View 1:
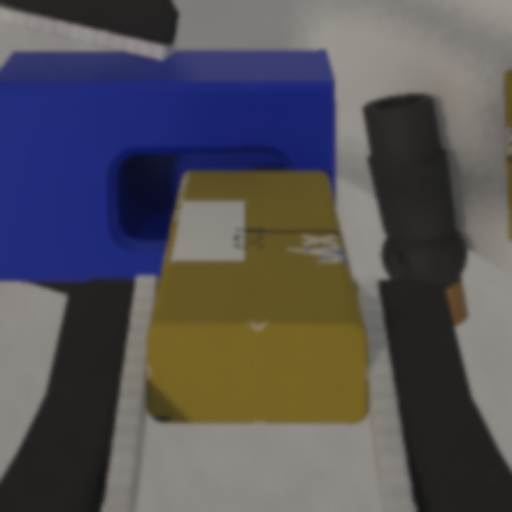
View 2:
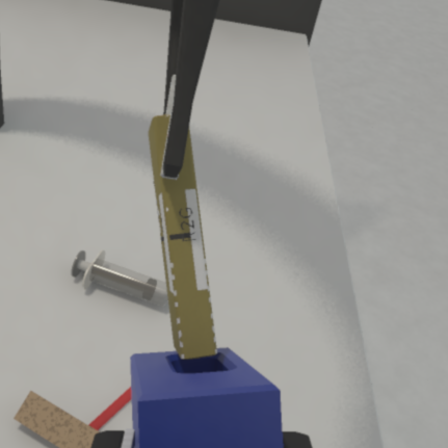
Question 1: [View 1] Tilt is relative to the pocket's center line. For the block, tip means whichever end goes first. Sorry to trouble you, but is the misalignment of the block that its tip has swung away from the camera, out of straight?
Yes

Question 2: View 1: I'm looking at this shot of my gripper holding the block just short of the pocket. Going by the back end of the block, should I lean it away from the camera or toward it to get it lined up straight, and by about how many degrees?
Away from the camera, 5°

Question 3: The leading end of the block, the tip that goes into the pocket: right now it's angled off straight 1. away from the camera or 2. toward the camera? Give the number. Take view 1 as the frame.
1

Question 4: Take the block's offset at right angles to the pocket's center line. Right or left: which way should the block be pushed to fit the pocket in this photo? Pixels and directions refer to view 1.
It should be pushed to the left.

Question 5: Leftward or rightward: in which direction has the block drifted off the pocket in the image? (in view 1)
Rightward
